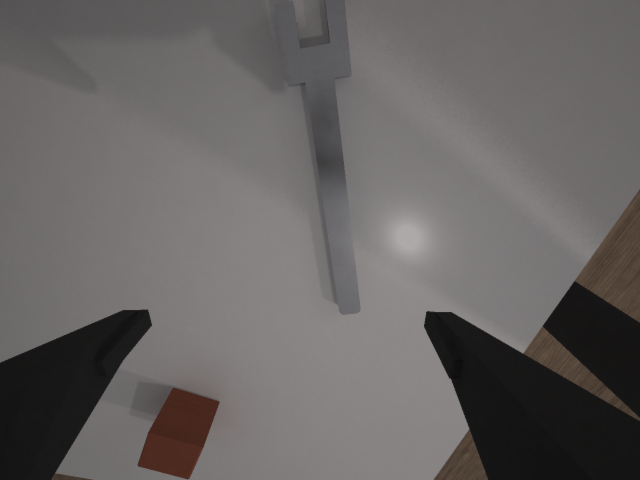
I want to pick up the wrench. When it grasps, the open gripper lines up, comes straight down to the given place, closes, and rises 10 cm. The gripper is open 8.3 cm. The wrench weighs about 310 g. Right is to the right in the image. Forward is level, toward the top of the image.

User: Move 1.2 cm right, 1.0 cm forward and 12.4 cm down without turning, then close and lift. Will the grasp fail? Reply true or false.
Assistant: false

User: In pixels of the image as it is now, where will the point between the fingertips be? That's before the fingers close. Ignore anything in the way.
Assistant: (324, 192)

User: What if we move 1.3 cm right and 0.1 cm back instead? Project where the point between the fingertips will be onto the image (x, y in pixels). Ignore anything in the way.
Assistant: (331, 319)

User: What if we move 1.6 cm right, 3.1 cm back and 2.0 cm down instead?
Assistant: (334, 350)

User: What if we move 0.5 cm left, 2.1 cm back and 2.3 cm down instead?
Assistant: (283, 325)

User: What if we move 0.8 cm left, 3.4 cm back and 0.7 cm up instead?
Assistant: (264, 417)
